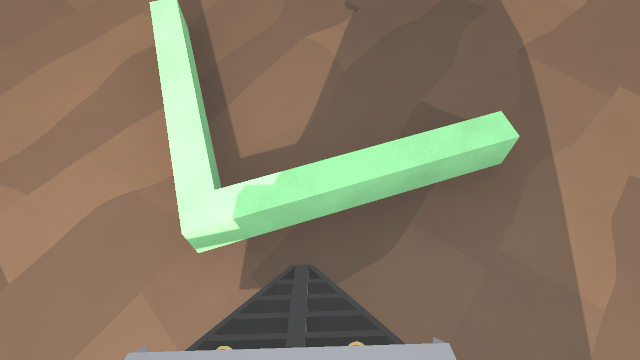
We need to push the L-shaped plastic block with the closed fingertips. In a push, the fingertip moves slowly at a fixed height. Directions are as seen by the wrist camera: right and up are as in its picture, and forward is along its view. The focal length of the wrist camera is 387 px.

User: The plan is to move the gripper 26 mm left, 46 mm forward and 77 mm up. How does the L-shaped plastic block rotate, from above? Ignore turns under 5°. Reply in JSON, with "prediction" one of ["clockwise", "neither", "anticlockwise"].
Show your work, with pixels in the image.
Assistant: The push goes from (302, 276) to (258, 111).
In the image, it goes mostly up.
The center of mass is at (265, 136). Projected to the push's height, it's at (263, 128).
The push's line passes through the center of mass.
Pushing up, through the center of mass, slides it with almost no turn.
Answer: {"prediction": "neither"}

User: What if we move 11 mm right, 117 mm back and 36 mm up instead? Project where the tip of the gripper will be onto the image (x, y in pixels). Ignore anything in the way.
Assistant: (351, 219)
